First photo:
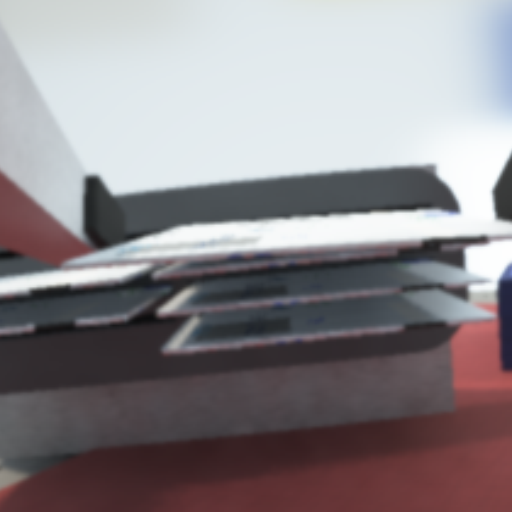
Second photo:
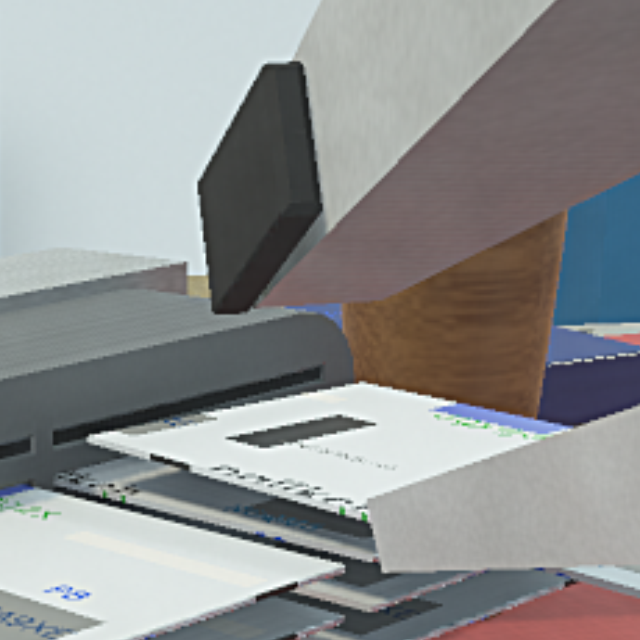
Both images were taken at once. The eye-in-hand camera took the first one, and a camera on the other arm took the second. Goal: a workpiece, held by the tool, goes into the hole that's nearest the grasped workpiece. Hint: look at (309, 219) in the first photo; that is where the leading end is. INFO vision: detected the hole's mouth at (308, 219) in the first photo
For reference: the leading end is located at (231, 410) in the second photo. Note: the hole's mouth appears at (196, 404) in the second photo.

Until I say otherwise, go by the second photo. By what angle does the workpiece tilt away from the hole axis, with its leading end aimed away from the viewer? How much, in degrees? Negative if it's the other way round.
2

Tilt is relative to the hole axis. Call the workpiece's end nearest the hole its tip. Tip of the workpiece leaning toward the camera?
No

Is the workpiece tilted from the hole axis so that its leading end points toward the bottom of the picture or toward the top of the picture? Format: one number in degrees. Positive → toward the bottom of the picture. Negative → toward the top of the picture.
-2

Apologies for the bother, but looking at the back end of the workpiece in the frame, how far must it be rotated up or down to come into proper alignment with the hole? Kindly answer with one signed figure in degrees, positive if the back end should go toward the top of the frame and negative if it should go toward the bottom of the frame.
+2°

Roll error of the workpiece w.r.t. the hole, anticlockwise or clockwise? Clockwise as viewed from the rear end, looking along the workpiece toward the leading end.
clockwise

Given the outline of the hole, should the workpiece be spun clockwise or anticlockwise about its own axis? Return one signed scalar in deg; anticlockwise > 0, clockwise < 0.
2

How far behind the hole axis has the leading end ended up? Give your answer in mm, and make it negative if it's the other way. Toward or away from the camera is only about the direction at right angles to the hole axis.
0.0

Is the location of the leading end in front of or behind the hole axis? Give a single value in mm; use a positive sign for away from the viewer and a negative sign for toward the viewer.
0.0

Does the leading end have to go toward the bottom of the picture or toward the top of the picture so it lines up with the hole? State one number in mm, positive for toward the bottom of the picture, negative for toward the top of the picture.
0.0
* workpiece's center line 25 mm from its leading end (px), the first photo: (309, 224)
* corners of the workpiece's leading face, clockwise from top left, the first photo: (189, 226), (428, 210), (428, 215), (189, 230)
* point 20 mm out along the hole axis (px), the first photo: (311, 219)
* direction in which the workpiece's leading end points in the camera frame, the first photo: [-0.04, -0.19, 0.98]
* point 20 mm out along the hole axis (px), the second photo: (309, 425)
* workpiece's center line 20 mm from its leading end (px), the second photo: (344, 438)
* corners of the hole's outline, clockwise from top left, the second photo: (58, 432), (321, 367), (321, 379), (58, 445)
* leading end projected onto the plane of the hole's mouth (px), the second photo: (196, 404)
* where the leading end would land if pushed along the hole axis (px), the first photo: (308, 219)

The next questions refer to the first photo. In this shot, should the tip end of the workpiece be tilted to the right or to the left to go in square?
It should be tilted to the left.

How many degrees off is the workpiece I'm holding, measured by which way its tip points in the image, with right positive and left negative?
2°
